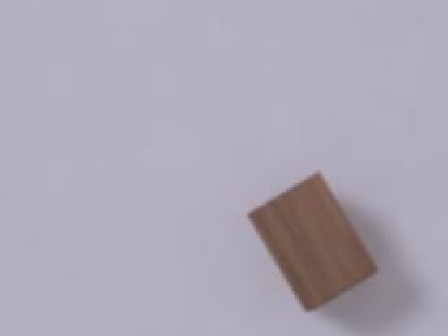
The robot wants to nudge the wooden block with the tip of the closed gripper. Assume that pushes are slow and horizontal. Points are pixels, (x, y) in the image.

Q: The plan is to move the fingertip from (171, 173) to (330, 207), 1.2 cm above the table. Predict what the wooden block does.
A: It slides, and turns clockwise by about 30° (seen from above).

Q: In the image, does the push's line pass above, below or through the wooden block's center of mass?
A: Above it

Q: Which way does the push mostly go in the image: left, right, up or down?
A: right
